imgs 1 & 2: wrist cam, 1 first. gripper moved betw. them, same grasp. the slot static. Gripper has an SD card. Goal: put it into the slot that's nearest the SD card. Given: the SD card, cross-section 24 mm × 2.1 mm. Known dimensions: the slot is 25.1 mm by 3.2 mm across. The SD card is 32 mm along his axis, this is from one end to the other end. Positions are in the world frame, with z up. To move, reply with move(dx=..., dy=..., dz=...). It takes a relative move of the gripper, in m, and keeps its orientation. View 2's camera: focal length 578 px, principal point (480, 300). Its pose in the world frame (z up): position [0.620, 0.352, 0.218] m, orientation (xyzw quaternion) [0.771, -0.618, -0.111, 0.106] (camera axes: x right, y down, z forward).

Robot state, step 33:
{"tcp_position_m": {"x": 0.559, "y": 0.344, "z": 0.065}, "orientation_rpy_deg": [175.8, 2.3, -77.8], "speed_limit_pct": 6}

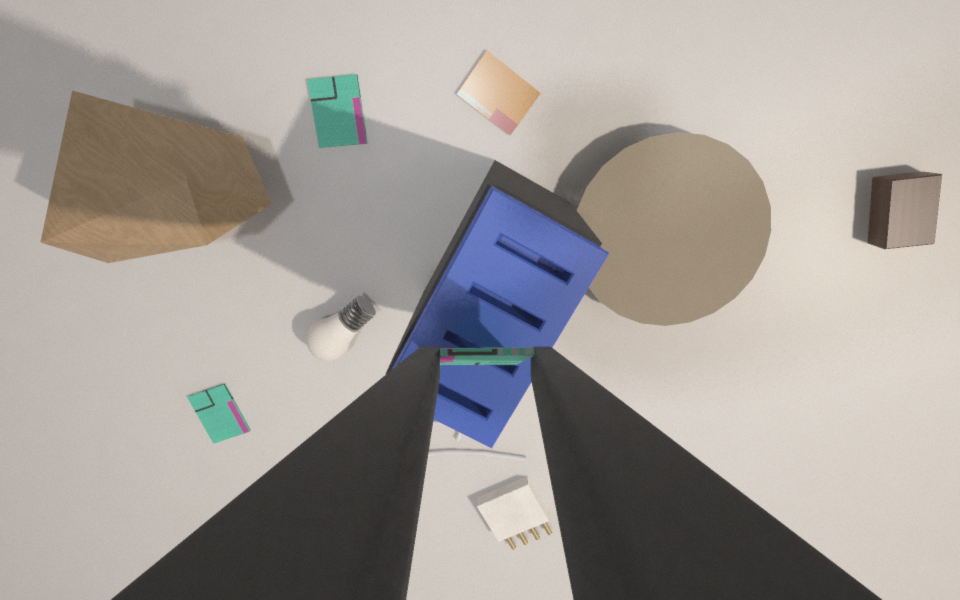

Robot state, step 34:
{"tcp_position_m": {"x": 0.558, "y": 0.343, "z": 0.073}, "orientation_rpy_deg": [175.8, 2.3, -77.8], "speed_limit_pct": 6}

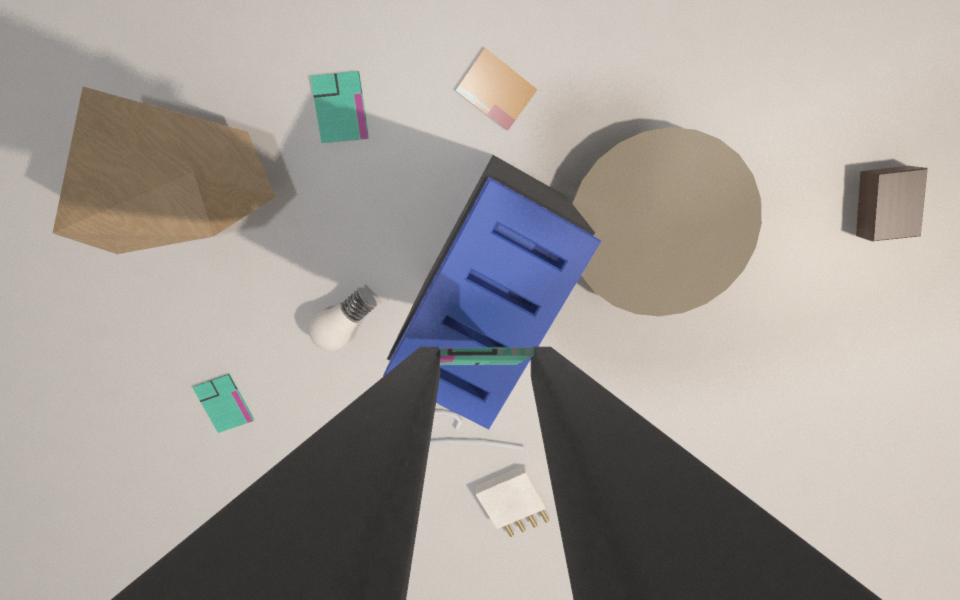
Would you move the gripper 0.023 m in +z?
move(dx=0.000, dy=0.000, dz=0.023)

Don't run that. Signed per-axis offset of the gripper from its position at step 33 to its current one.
{"x": -0.001, "y": -0.001, "z": 0.008}

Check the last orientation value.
[175.8, 2.3, -77.8]
